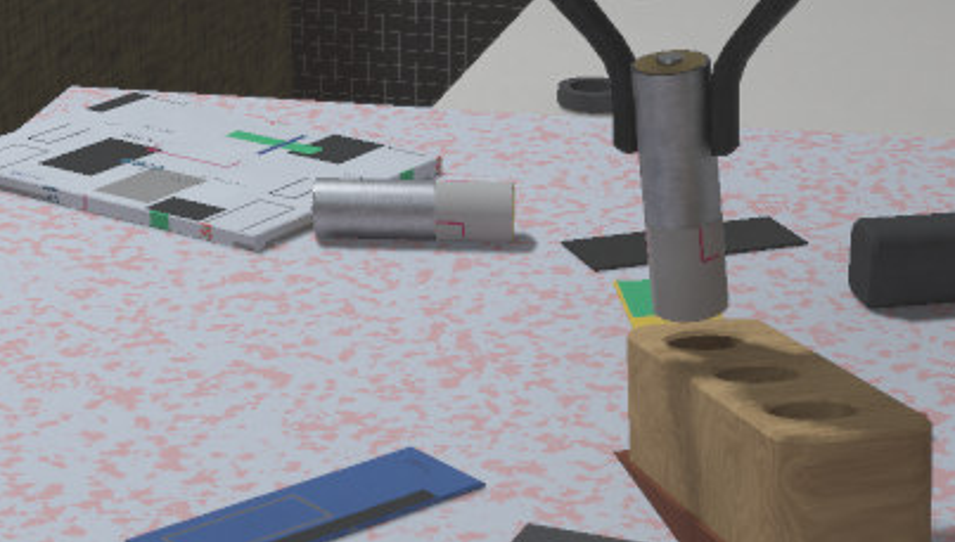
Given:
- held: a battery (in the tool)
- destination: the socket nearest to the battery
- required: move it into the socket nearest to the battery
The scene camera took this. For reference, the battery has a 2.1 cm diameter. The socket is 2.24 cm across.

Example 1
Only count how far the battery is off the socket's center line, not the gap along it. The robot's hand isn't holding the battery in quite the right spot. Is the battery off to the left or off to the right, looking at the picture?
It's off to the left.
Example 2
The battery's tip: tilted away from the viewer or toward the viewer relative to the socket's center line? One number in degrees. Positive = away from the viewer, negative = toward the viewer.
11
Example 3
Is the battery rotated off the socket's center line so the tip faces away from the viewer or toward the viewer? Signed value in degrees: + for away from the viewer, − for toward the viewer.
11
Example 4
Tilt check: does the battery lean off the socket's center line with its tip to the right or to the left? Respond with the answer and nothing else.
Right
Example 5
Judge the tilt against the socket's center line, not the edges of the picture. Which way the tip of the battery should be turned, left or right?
It should be turned to the left.
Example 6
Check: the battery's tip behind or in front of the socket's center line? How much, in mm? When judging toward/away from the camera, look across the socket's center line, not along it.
Hard to tell from this view: somewhere between 12.0 mm in front and 1.0 mm behind. I'd look again from closer, or from another side.
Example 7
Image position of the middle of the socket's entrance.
[707, 339]
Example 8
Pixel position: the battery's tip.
[690, 308]
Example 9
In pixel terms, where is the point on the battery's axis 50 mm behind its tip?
[676, 134]
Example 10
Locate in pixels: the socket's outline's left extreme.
[666, 340]
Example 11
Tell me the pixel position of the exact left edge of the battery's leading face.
[652, 310]
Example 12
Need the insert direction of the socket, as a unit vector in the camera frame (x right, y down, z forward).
[0.02, 0.95, 0.30]
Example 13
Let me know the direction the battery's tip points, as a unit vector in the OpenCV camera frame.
[0.09, 0.87, 0.48]
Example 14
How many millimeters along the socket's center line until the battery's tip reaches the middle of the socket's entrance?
9.6 mm
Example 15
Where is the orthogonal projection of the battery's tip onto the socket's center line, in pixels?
[706, 305]
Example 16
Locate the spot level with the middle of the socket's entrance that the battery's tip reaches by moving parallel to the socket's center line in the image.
[691, 342]
